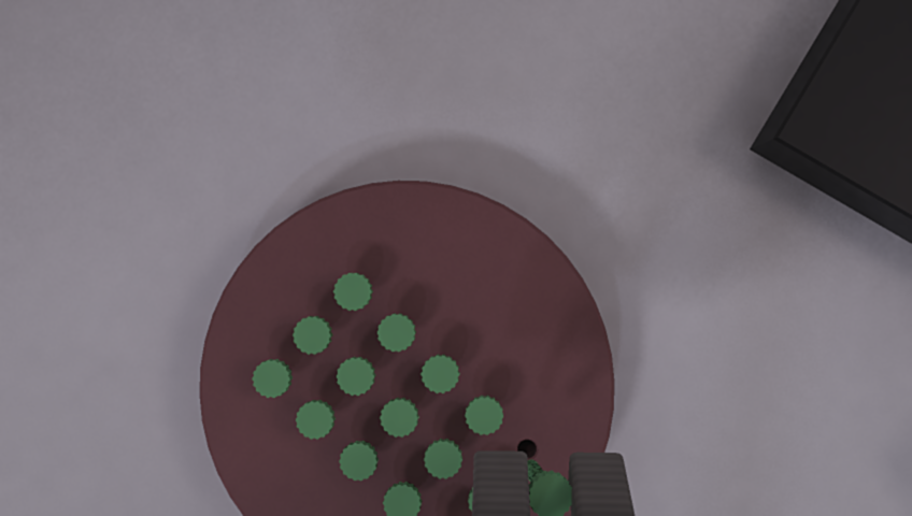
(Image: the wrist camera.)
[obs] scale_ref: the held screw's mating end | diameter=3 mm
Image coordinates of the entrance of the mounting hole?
(527, 449)
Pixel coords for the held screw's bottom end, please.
(530, 467)
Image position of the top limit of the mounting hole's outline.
(527, 439)
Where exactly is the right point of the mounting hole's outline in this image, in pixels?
(536, 449)
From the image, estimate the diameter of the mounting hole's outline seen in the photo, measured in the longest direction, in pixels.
20
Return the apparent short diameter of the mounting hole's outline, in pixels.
19
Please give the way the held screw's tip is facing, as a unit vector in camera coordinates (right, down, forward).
[-0.09, 0.01, 1.00]
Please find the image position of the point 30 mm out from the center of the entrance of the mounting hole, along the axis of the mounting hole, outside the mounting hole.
(534, 491)
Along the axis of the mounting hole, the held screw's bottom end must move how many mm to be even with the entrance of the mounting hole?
Can't tell exactly from nearly end-on: roughly 10 to 28 mm. A side view would settle it.
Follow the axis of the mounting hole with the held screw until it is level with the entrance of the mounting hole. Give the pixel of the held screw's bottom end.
(527, 449)
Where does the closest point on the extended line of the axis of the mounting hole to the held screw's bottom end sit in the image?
(530, 467)
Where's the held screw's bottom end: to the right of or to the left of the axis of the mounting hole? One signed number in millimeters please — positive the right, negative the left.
0
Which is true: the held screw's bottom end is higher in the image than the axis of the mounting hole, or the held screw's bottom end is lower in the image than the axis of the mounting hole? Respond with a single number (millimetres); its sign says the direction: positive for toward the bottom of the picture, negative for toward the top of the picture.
0
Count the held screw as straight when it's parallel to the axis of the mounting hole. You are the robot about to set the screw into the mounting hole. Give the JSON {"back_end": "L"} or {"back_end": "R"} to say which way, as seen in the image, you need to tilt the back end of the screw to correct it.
{"back_end": "L"}
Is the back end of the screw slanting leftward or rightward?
It slants rightward.
